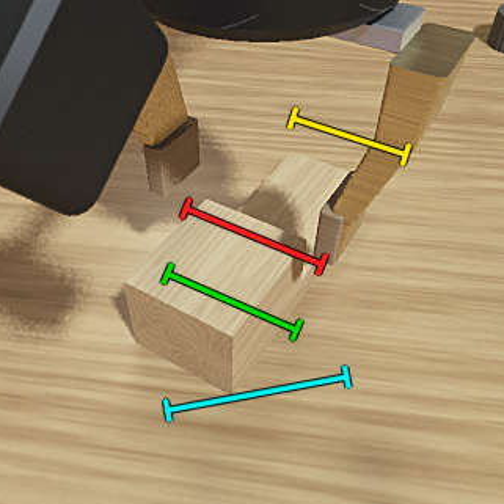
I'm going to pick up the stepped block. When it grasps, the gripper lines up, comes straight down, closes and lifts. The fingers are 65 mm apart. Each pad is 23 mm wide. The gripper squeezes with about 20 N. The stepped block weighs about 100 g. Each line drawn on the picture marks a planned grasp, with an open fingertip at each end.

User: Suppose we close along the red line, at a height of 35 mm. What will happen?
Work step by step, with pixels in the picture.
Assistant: Open fingertips: [185, 208] and [321, 264]
Way in: clear.
The fingers overlap it by 4 mm from their tips.
Width at the pads: 47 mm
Once gripped, the pads press on it head-on.
Weight: about 100 g
Center of mass: [249, 263], 4 mm horizontally from the middle of where it's gripped
The pads can hold that.
Answer: It's held firmly, and lifts cleanly.
